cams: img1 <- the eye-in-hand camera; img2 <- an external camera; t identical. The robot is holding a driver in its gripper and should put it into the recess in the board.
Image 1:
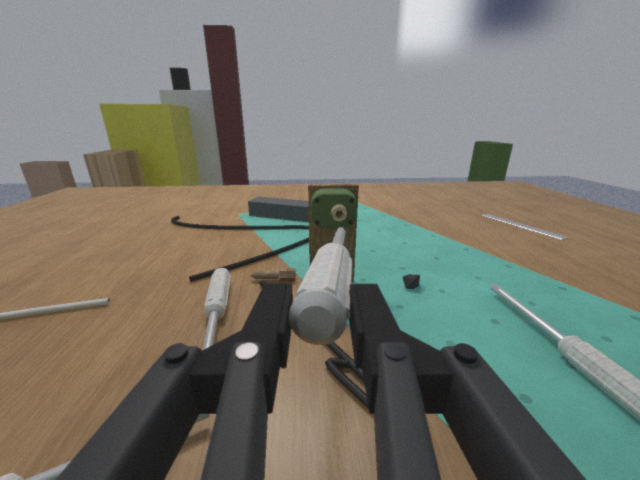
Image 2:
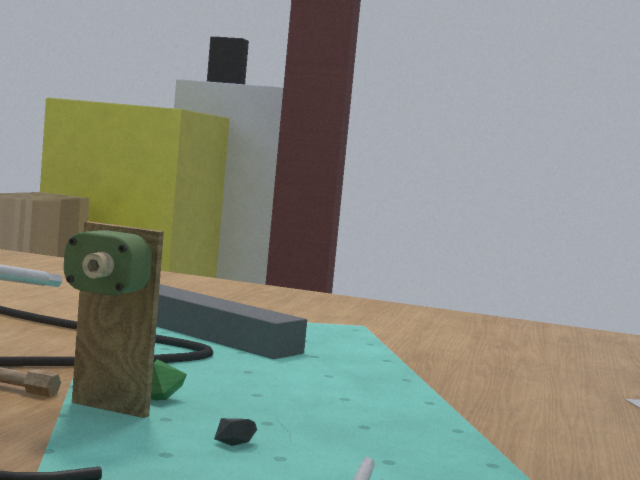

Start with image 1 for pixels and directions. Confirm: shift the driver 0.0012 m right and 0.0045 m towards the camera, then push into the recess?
Not yet. Swing the driver's back end 4° right and 12° away from the camera, pivoting on its leading end. Then make that move, and push it straight in.
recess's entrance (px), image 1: (339, 214)
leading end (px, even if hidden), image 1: (341, 231)
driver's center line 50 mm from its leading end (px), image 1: (337, 245)
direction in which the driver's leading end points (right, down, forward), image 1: [0.11, -0.21, 0.97]
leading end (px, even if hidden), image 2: (57, 280)
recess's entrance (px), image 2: (93, 265)
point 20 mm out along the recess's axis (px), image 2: (69, 269)
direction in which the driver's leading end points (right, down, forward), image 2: [0.40, 0.14, 0.90]
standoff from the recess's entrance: 0.0290 m
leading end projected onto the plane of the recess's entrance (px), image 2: (92, 274)
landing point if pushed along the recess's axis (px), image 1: (338, 219)
